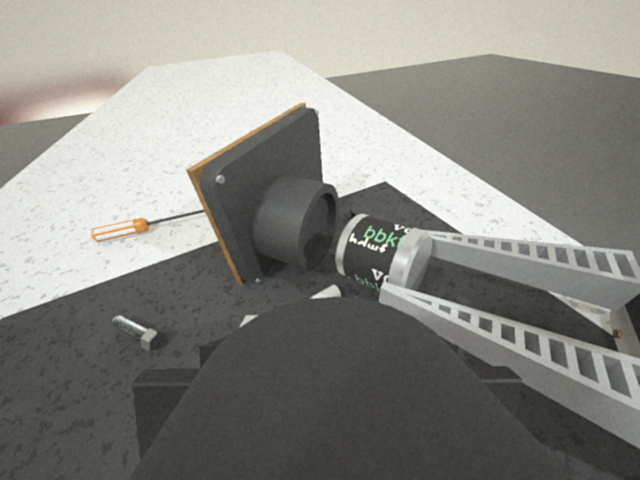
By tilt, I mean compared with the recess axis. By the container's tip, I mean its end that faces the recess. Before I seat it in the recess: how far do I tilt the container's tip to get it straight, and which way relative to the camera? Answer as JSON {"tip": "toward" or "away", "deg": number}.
{"tip": "toward", "deg": 12}
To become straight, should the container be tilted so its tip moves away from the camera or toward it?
It should be tilted so its tip moves toward the camera.
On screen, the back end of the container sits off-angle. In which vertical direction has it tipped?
Down
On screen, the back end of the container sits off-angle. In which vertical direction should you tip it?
Up
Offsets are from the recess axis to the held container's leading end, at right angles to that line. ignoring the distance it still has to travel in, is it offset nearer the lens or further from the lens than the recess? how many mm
nearer the lens, 3.1 mm
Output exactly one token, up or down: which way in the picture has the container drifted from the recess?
down
